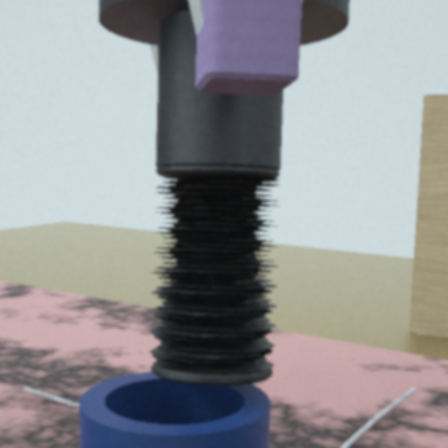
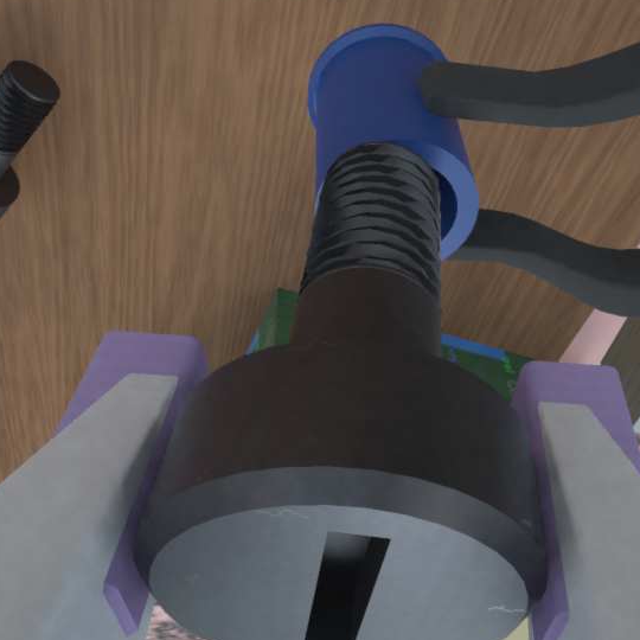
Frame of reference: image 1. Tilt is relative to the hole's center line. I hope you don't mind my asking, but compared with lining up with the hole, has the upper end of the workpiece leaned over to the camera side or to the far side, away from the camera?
Far side
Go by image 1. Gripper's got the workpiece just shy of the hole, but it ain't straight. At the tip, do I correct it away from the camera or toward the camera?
Away
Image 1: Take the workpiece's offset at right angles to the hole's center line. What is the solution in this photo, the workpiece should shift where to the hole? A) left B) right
A
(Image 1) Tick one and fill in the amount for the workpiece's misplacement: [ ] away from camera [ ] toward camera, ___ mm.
Away from camera, 3 mm
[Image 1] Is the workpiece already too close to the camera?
No
